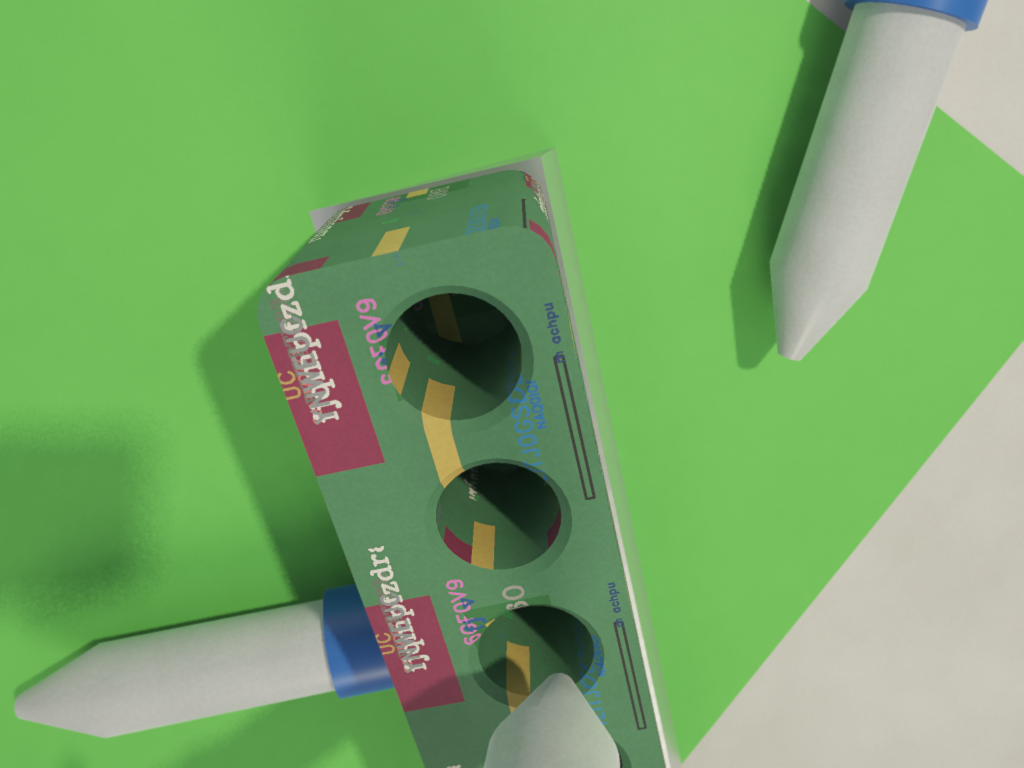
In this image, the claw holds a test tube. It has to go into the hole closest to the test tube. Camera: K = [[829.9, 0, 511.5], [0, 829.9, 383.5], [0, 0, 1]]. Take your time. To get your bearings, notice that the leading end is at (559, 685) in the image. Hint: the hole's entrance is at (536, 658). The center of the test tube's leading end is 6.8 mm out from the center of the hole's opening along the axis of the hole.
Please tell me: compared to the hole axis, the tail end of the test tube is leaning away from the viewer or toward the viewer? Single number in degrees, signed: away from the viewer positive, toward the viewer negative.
-7
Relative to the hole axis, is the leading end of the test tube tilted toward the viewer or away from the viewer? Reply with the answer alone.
Away
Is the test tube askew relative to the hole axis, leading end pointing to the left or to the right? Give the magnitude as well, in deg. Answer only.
Right, 6°
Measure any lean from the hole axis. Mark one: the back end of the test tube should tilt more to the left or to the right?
right
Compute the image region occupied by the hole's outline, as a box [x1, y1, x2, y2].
[478, 611, 594, 703]
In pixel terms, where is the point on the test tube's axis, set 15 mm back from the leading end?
(554, 744)
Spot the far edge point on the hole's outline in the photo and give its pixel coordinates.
(539, 703)
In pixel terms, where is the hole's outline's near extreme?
(533, 611)
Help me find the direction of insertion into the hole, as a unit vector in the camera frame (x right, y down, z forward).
[0.00, -0.40, 0.92]
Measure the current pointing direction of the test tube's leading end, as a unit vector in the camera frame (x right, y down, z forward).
[0.11, -0.29, 0.95]
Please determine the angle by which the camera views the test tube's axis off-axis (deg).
37°
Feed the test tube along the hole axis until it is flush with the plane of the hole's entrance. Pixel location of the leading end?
(557, 658)
